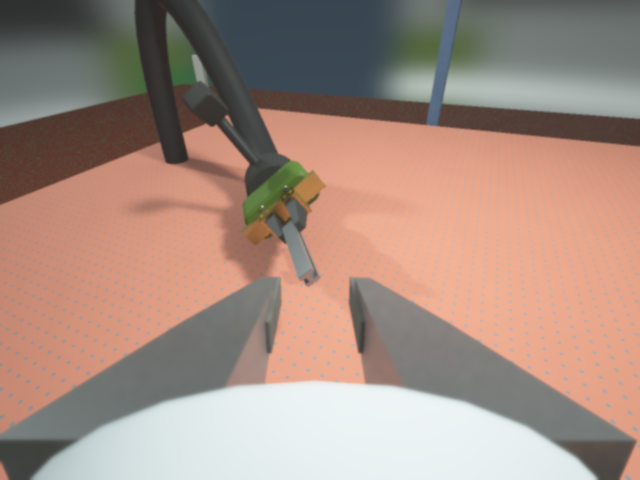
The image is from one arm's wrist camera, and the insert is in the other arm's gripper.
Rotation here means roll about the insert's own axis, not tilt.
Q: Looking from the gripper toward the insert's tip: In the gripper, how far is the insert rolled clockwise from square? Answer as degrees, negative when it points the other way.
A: -0.8
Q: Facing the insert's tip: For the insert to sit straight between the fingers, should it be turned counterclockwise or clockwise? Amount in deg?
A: counterclockwise, 0.8°
